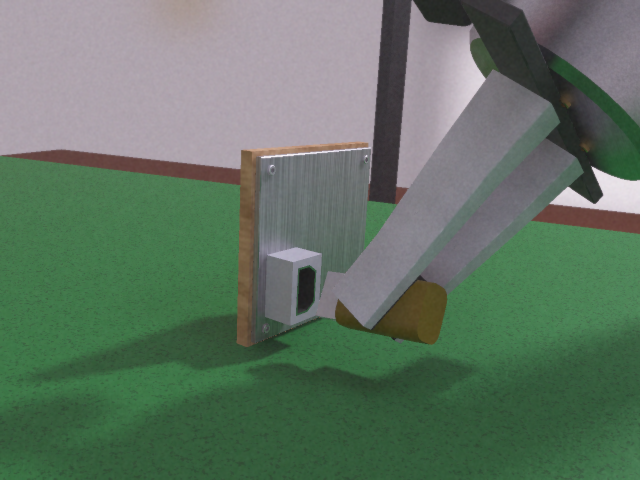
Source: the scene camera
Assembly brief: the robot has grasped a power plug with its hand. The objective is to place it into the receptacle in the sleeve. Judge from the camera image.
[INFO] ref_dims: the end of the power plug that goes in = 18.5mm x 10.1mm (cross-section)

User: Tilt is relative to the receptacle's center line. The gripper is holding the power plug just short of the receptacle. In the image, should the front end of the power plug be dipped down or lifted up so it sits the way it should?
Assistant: up
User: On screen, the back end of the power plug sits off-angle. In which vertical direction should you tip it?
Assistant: Down
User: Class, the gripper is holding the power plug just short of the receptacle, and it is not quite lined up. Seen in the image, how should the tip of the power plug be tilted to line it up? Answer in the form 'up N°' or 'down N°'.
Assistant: up 6°
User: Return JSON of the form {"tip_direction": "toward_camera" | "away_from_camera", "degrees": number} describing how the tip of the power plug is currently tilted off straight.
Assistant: {"tip_direction": "away_from_camera", "degrees": 7}
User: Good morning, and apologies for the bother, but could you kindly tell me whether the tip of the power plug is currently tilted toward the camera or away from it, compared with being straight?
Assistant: Away
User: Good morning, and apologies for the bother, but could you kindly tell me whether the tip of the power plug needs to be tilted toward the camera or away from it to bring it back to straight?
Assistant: Toward
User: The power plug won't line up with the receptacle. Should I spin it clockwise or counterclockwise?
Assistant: Spin it 28° counterclockwise.
